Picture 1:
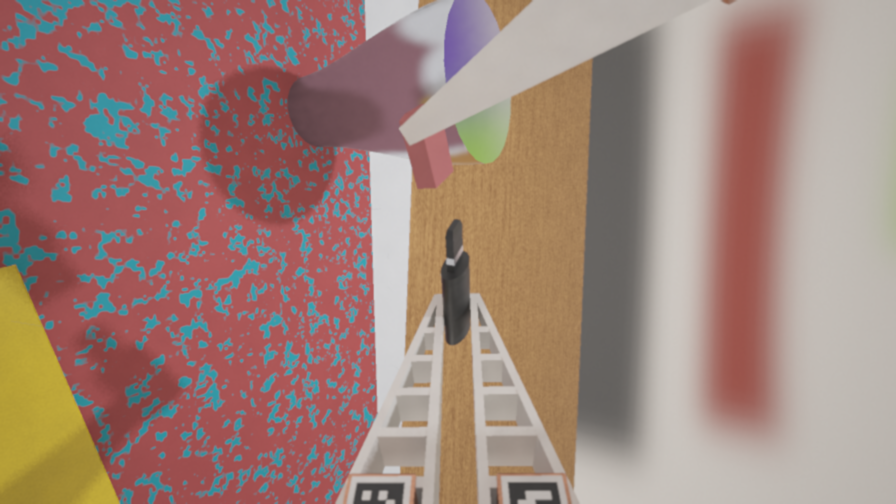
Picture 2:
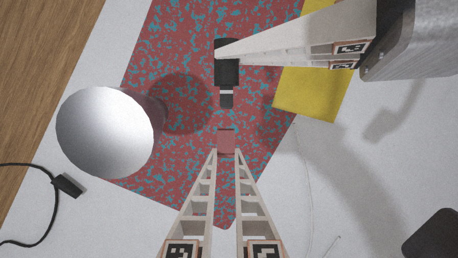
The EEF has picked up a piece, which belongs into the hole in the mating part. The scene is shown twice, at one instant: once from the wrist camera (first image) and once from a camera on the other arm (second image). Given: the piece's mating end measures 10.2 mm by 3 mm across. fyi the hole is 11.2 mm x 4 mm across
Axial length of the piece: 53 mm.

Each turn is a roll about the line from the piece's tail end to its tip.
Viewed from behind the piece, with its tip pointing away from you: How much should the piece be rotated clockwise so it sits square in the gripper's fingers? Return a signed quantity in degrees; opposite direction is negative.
19.1
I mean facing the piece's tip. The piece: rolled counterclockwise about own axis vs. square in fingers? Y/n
no
